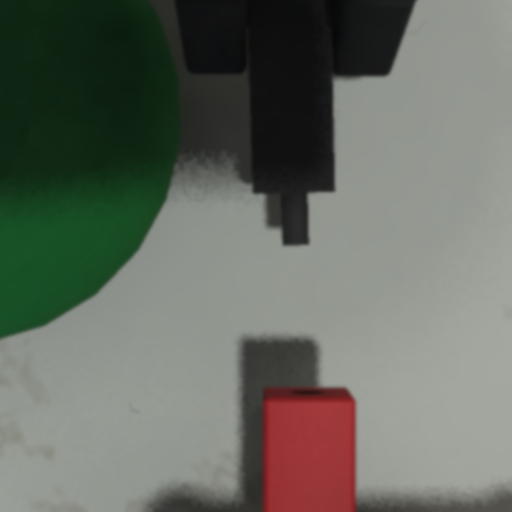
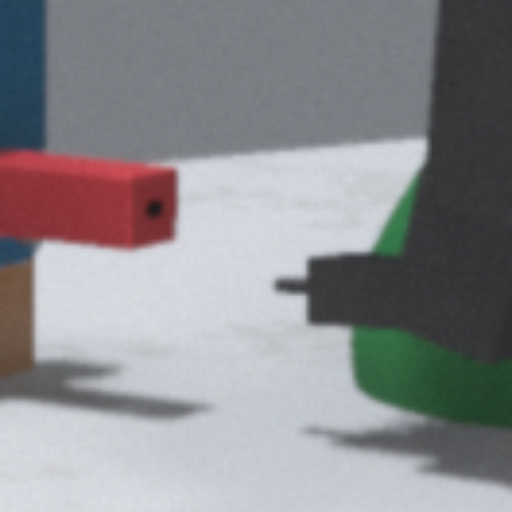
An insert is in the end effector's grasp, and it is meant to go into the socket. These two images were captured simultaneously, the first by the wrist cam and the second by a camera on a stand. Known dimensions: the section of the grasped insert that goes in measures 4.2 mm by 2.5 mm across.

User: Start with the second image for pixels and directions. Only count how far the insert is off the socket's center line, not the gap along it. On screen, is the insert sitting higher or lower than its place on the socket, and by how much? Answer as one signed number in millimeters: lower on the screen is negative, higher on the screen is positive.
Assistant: -8.8 mm
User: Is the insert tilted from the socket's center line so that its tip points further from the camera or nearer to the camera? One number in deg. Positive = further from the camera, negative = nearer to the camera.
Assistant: -1
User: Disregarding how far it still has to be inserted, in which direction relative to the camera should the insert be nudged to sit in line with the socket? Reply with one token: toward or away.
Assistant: toward
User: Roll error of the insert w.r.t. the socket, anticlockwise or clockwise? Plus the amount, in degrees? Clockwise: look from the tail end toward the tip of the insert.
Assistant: Hard to tell from this view: probably between 27° clockwise and 5° anticlockwise. A closer look or another angle would help.
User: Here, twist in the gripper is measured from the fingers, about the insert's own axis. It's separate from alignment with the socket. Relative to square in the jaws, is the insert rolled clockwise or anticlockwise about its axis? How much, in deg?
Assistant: Can't tell exactly from this view: somewhere between 9° clockwise and 22° anticlockwise. I'd look again from closer, or from another side.
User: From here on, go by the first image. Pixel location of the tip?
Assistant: (295, 245)
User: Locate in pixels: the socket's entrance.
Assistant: (307, 392)
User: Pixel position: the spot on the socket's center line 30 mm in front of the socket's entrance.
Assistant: (307, 184)
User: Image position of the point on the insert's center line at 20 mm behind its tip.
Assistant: (292, 115)
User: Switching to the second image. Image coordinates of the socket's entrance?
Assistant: (154, 209)
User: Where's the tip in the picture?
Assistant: (280, 284)
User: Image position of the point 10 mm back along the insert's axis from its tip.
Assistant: (339, 288)
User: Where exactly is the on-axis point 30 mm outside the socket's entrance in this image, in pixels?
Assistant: (327, 228)
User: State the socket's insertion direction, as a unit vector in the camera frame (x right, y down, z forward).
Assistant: [-0.81, -0.16, 0.57]
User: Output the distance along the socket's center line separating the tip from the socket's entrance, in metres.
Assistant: 0.0213
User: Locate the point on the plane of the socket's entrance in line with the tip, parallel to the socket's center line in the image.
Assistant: (159, 270)
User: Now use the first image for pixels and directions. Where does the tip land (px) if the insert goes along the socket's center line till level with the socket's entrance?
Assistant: (295, 382)
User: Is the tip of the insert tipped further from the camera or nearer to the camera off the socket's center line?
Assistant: further
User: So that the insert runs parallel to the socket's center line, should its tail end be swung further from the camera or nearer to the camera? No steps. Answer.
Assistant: further
